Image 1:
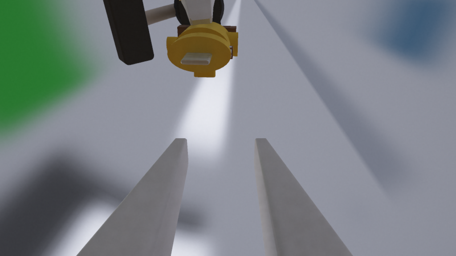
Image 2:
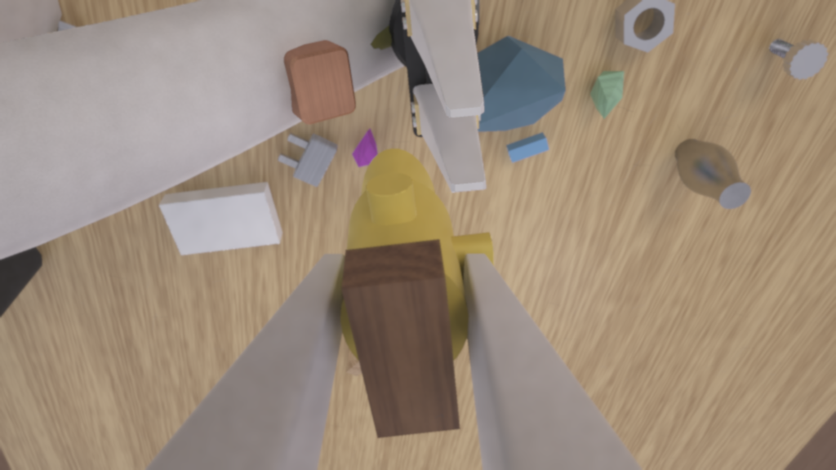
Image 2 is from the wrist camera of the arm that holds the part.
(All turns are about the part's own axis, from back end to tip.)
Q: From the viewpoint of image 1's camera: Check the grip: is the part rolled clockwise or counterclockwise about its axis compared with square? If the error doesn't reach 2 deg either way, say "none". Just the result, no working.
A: Clockwise
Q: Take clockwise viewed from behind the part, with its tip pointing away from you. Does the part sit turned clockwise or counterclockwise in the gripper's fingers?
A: Counterclockwise
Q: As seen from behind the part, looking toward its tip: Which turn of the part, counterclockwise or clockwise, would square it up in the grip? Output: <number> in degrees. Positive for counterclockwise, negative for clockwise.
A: -6
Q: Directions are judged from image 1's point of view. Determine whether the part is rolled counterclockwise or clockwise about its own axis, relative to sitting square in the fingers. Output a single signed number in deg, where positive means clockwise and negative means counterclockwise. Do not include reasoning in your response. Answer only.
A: 6
